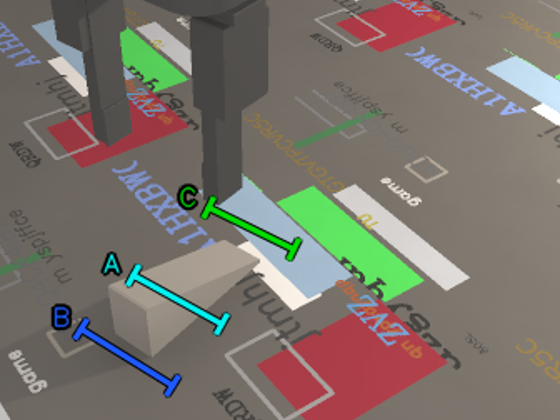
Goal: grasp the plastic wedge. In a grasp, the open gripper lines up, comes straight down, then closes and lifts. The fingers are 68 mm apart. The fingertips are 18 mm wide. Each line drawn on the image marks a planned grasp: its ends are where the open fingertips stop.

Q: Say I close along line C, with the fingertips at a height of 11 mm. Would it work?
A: No
